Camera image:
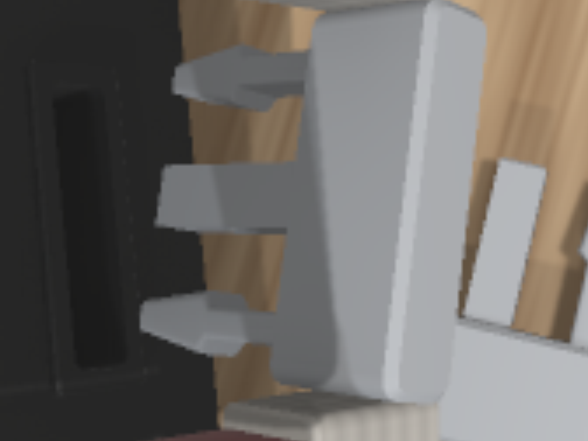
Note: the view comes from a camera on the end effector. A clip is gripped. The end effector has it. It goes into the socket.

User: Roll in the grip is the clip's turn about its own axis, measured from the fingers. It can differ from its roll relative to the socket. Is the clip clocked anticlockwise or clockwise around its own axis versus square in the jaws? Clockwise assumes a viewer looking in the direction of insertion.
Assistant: Clockwise
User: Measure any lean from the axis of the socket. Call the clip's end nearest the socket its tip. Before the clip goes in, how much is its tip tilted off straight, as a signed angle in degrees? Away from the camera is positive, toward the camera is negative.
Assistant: +5°
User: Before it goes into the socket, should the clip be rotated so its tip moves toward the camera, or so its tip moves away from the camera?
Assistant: It should be rotated so its tip moves toward the camera.
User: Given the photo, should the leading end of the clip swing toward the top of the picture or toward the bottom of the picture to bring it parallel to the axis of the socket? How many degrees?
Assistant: 8° down
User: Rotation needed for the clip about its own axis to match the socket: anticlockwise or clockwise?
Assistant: Anticlockwise
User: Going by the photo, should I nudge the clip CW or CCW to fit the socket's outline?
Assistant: Nudge it 9° CCW.
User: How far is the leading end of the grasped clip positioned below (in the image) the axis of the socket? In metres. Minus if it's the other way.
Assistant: -0.0006
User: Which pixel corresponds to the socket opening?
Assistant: (90, 224)
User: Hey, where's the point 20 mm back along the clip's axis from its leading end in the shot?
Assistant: (290, 199)
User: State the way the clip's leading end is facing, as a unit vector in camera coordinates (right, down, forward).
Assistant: [-0.76, 0.00, 0.65]
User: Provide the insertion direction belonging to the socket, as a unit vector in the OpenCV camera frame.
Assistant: [-0.80, 0.15, 0.59]
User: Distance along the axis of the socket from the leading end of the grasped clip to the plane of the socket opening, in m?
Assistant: 0.0176 m
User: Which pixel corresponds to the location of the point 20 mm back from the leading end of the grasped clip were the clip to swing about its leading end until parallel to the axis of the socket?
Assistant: (298, 172)
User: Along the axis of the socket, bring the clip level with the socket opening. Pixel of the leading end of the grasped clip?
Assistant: (90, 220)
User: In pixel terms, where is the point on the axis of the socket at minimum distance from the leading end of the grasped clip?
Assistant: (179, 204)
